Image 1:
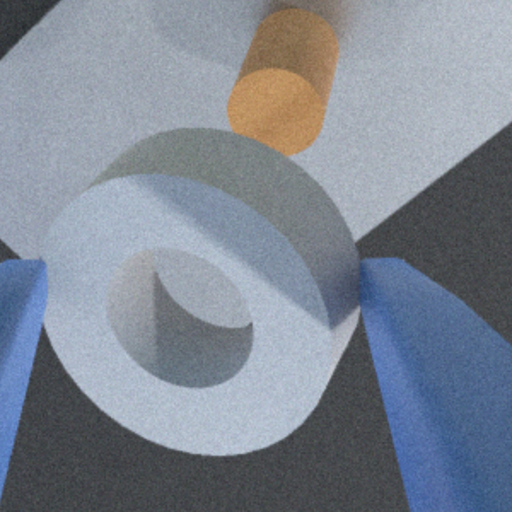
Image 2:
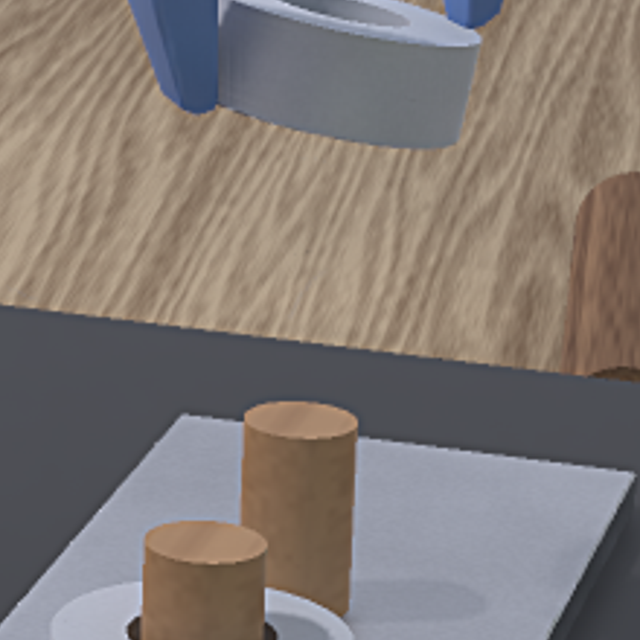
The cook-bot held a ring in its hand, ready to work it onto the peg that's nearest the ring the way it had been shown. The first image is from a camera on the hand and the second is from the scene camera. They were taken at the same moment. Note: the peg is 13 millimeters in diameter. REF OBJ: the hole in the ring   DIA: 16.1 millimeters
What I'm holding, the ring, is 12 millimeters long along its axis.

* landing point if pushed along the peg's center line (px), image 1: (266, 119)
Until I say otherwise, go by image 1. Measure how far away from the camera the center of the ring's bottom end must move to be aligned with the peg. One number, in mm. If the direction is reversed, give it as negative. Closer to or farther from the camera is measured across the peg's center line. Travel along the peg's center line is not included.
-1.3
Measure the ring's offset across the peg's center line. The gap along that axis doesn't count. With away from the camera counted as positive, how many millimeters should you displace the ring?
-1.3 mm
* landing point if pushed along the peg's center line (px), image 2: (304, 416)
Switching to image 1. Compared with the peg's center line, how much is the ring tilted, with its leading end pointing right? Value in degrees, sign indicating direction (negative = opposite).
11
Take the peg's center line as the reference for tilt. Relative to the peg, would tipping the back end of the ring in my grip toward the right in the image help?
Yes
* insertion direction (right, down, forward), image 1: [0.18, -0.36, 0.92]
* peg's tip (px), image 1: (275, 113)
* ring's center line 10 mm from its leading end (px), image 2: (337, 24)
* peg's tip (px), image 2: (300, 419)
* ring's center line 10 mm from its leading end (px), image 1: (185, 309)
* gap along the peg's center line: 36.4 mm
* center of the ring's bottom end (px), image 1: (220, 262)
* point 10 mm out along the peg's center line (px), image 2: (304, 336)
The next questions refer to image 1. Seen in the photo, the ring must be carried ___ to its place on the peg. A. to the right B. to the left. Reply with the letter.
A
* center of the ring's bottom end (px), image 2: (318, 109)
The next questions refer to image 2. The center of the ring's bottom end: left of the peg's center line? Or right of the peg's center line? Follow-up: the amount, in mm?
0.4 mm right
